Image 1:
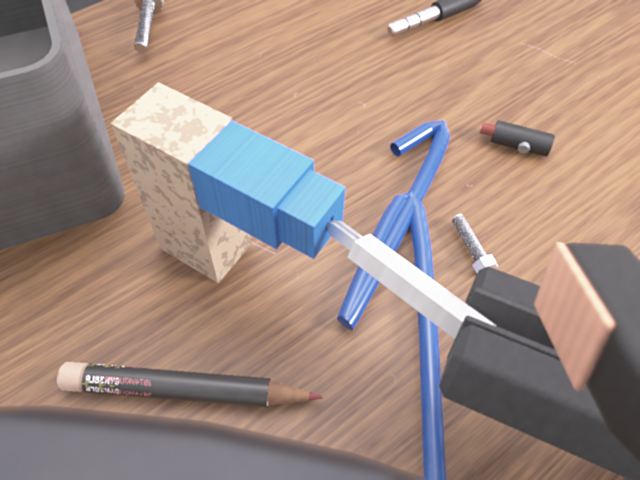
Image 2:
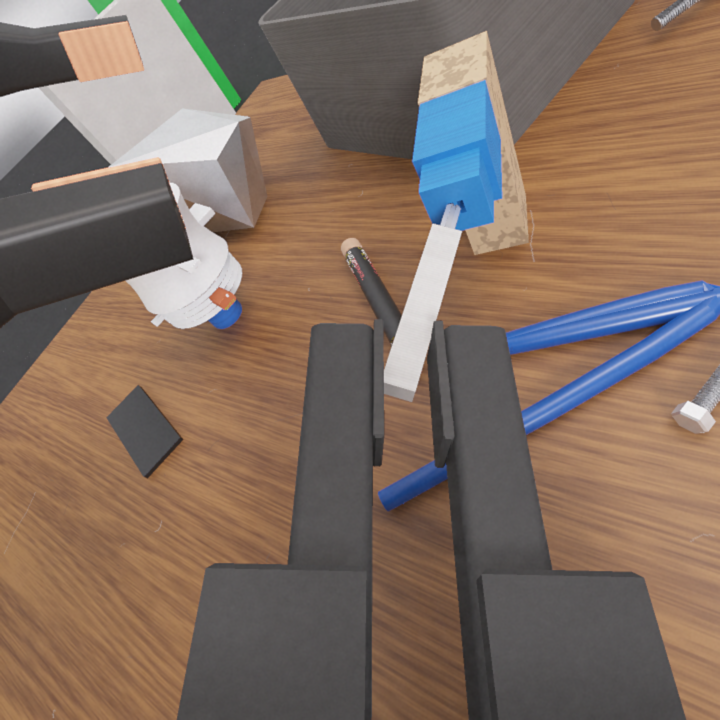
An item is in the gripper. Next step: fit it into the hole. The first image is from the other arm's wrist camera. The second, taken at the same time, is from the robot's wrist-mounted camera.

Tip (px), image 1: (329, 223)
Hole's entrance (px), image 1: (329, 224)
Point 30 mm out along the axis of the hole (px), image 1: (427, 274)
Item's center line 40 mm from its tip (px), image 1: (449, 313)
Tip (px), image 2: (454, 206)
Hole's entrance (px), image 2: (457, 207)
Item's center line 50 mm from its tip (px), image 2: (404, 365)
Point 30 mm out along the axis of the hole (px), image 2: (452, 293)
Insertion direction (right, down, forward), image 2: [0.14, -0.83, 0.54]
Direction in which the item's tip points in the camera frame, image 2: [0.30, -0.83, 0.46]
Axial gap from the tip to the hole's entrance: 0.000 m
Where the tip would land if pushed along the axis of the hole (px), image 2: (454, 205)
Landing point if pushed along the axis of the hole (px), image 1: (328, 223)

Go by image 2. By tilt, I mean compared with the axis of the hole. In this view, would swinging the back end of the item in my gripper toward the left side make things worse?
Yes

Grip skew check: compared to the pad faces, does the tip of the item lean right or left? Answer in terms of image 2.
Right

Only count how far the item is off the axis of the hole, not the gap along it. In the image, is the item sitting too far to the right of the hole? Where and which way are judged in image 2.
No

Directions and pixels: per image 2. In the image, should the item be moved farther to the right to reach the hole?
Yes

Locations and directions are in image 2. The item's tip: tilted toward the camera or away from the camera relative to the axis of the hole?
Toward

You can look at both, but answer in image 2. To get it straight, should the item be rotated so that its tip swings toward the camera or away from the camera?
Away from the camera

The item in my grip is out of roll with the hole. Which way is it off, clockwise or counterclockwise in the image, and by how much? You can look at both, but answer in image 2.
Clockwise, by 28°.

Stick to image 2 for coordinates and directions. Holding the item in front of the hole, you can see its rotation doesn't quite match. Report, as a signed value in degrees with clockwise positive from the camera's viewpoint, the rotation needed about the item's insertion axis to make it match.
-28 degrees

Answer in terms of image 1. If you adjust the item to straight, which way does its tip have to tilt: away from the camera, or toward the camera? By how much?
Toward the camera, 6 degrees
